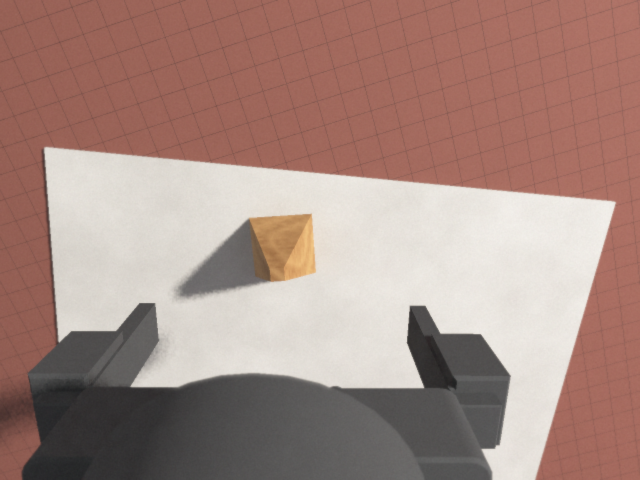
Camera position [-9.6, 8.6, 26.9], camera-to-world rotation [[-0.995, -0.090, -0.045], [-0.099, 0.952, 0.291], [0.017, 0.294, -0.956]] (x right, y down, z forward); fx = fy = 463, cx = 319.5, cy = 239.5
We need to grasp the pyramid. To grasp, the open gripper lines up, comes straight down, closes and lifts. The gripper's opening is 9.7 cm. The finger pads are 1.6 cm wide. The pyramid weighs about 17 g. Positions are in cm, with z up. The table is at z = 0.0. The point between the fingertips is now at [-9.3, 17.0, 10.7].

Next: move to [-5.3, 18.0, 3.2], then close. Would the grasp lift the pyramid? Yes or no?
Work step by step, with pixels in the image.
Open fingertips: [126, 267] and [305, 269]
Their height above the table: 3.2 cm
Way in: clear.
The fingers overlap it by 1.7 cm from their tips.
Width at the pads: 1.6 cm
Once gripped, the pads press on it about 15° from head-on.
Weight: about 17 g
Center of mass: [281, 253], 0.3 cm horizontally from the middle of where it's gripped
The pads can hold that.
Answer: Yes
